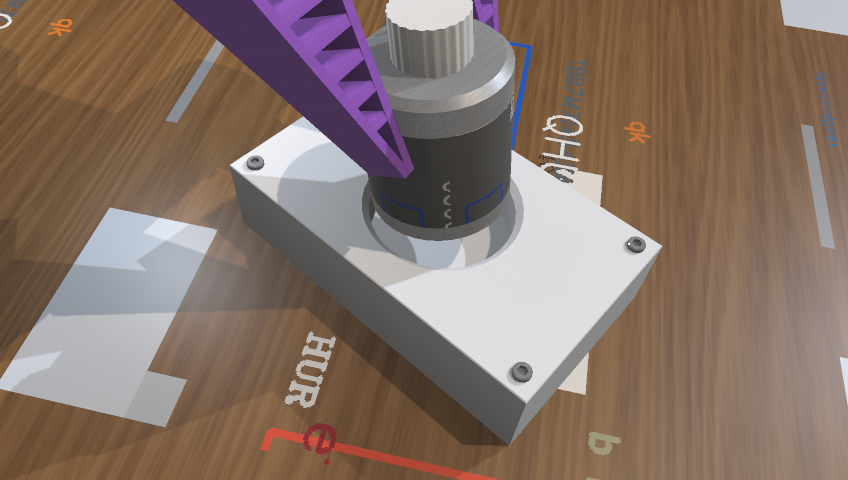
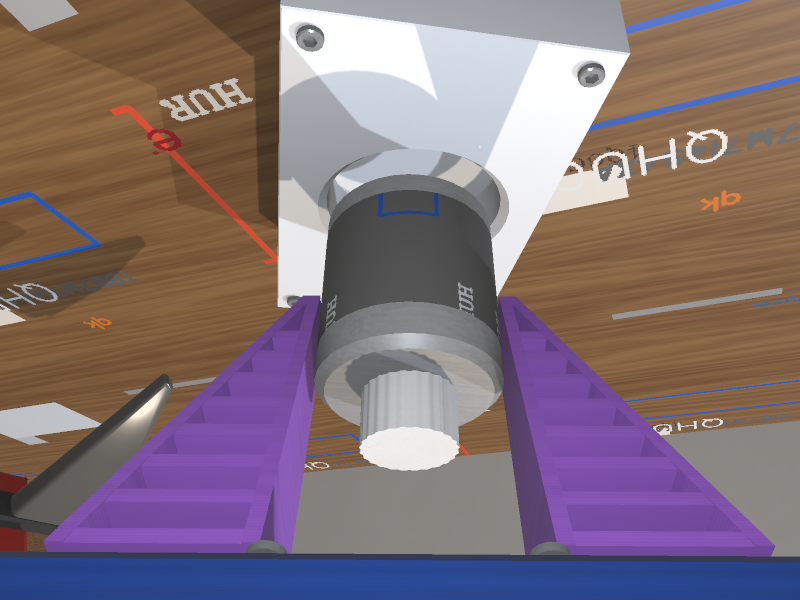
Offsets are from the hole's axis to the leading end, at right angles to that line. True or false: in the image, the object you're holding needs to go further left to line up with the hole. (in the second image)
False
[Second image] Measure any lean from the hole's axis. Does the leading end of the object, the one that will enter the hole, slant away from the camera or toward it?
away
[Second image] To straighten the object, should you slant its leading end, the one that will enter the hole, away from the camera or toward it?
toward
